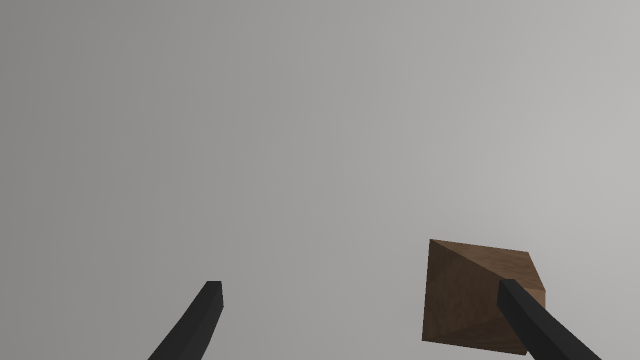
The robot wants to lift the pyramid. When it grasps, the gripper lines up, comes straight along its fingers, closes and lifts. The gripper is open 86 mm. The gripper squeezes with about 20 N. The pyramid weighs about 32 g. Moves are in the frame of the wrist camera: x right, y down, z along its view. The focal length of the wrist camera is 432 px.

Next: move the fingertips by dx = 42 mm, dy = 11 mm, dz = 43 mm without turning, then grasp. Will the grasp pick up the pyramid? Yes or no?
Yes

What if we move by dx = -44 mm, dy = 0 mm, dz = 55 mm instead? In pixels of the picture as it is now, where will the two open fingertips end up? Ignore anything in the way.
(151, 261) and (346, 259)

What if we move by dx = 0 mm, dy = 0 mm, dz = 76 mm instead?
(257, 253) and (433, 252)

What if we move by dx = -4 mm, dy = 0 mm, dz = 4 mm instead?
(213, 291) and (480, 289)

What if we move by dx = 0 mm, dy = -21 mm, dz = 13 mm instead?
(231, 224) and (482, 222)

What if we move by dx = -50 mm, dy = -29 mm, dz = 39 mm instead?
(121, 196) and (334, 194)
